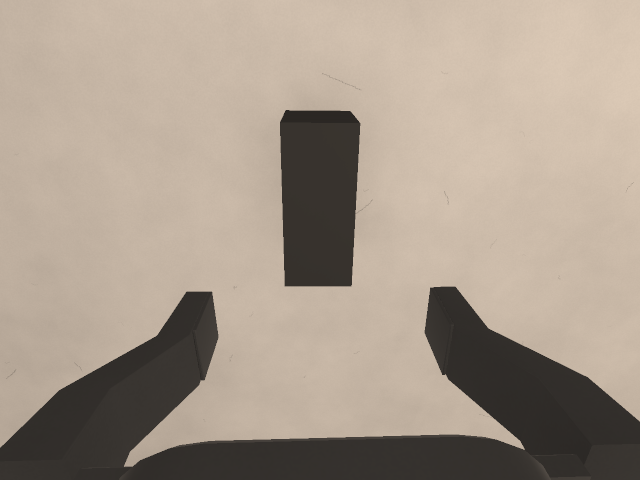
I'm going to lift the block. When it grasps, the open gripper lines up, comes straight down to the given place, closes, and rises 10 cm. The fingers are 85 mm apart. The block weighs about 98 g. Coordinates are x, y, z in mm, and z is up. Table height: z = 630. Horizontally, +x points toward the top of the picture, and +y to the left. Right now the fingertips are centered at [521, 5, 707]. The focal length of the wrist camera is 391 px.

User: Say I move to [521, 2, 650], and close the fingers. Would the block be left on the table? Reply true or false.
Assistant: false
